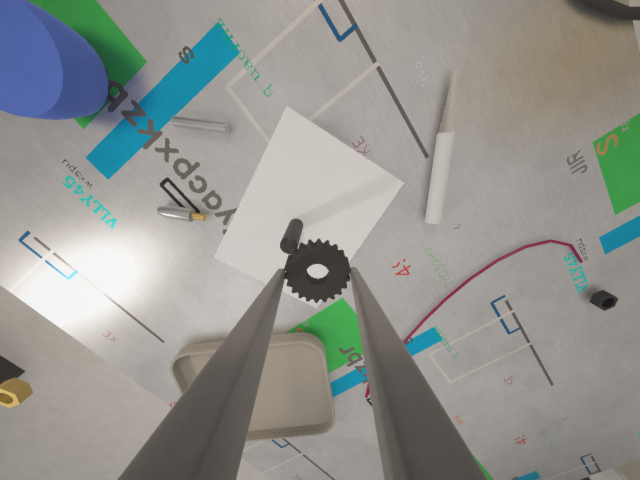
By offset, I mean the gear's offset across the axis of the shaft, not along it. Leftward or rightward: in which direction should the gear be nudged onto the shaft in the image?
Leftward
